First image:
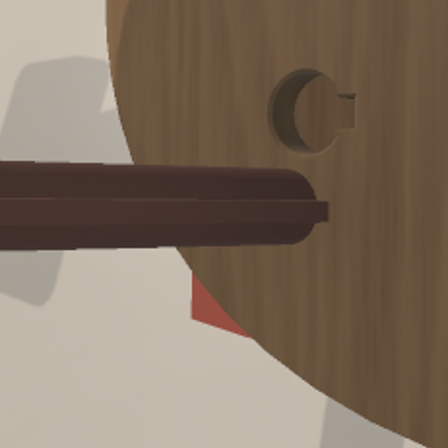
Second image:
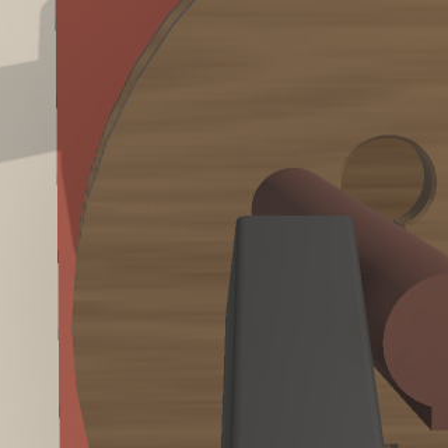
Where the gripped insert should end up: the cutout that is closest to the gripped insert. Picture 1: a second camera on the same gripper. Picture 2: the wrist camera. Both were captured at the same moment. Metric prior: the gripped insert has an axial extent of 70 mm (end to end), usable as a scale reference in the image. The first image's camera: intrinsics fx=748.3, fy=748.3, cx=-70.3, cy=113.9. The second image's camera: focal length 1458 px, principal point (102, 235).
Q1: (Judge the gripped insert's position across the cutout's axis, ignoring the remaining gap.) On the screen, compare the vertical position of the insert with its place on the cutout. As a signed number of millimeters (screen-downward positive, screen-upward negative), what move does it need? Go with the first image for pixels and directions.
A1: -12 mm

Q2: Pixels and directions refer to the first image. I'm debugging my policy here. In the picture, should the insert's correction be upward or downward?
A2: Upward

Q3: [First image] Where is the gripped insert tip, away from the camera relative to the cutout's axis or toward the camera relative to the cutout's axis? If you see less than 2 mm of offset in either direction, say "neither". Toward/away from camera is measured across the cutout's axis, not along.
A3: neither

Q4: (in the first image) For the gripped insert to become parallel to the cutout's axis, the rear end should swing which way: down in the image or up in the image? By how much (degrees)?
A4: Down, 1.8 degrees

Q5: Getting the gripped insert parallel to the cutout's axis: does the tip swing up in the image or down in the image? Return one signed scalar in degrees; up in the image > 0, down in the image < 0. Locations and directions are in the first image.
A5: 1.8

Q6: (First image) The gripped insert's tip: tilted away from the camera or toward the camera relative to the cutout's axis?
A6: Toward

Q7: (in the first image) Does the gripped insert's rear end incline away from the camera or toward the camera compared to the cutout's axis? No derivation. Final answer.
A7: Away
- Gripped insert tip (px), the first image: (285, 206)
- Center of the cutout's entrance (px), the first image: (303, 113)
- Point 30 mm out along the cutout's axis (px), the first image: (123, 107)
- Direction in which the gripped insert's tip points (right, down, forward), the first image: [0.92, 0.05, 0.38]
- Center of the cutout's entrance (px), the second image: (387, 184)
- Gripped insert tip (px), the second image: (292, 208)
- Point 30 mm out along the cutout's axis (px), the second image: (444, 229)
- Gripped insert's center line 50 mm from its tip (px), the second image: (388, 288)
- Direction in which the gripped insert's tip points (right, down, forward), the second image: [-0.03, -0.15, 0.99]
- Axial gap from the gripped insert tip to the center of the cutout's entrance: 6 mm
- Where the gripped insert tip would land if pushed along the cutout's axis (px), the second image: (286, 200)
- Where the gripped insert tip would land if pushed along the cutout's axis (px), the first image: (316, 204)

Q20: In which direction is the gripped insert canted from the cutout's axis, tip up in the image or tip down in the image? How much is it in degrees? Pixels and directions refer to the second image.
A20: Down, 2.2 degrees

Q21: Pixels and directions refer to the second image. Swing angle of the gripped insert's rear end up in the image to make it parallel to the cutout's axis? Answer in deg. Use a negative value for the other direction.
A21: -2.2
